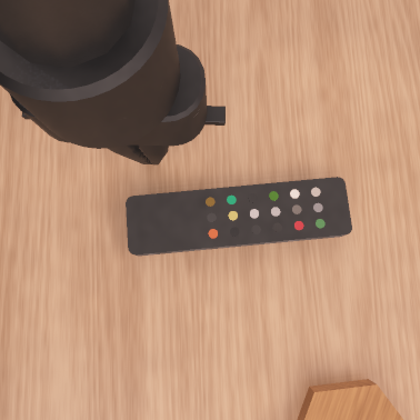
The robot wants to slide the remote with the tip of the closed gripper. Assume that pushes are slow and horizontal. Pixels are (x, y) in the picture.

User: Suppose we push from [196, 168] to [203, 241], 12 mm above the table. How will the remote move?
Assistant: It slides, and turns counterclockwise by about 25° (seen from above).
